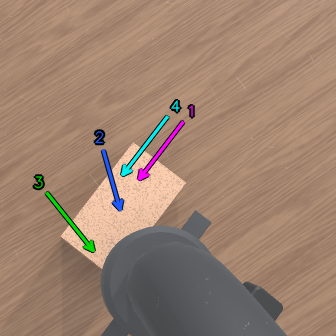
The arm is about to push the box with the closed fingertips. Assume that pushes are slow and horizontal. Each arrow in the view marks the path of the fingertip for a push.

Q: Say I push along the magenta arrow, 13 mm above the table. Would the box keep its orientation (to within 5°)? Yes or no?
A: Yes
